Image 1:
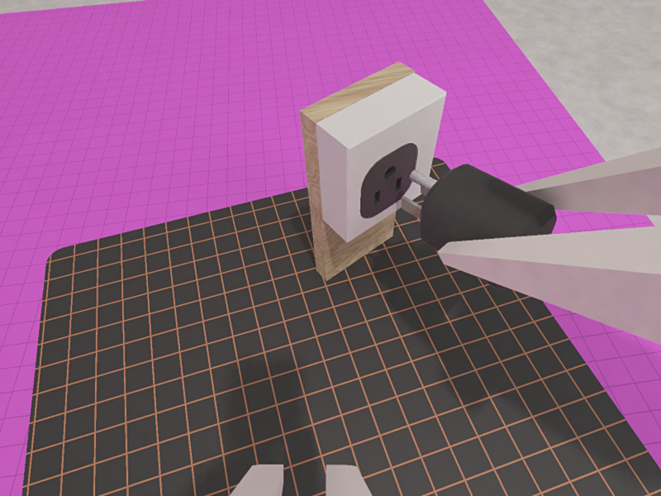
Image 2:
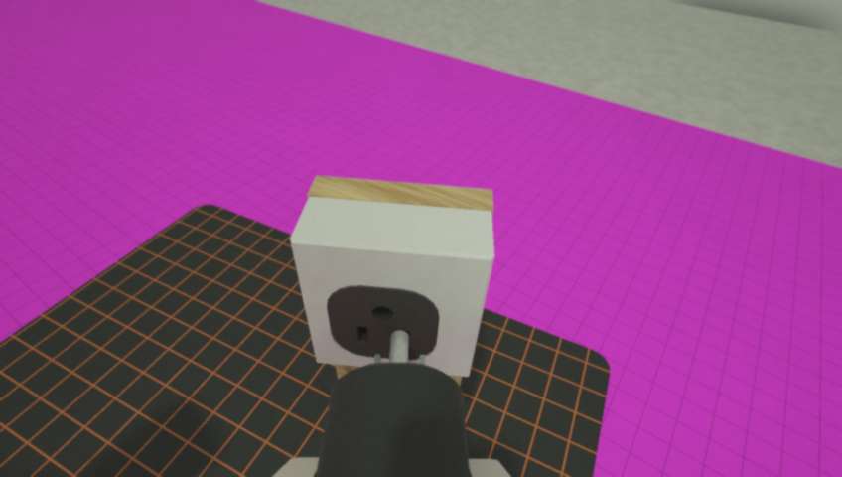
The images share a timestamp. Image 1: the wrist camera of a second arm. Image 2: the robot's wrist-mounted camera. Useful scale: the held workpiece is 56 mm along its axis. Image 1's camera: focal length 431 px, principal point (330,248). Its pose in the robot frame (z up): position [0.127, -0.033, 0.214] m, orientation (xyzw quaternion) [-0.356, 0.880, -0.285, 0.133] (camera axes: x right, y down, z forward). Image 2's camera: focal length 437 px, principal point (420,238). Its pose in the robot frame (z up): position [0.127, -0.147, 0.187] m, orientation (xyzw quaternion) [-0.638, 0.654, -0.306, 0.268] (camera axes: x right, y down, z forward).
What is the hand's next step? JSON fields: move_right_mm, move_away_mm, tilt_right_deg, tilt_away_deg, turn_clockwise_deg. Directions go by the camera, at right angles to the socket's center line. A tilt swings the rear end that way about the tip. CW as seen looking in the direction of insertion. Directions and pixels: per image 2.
{"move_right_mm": -5.8, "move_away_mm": 1.5, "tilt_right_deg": -4, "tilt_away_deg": 6, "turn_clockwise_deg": 1}
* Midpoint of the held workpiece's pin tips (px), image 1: (412,185)
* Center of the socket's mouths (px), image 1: (389,182)
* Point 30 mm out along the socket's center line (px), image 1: (440,223)
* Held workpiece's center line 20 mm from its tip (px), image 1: (450,206)
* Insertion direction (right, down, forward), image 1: [-0.62, -0.62, 0.48]
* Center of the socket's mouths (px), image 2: (383,326)
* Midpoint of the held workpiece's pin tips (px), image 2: (400,349)
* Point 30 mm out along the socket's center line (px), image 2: (365,425)
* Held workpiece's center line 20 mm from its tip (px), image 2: (397,414)
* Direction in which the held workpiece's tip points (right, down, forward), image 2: [0.00, -0.59, 0.80]
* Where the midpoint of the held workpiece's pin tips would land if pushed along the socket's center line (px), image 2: (403,326)
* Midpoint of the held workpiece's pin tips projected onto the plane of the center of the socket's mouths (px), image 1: (399,175)
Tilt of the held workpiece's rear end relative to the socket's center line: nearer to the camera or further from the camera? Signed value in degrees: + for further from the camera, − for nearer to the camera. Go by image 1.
-2
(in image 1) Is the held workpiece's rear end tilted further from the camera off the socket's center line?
No
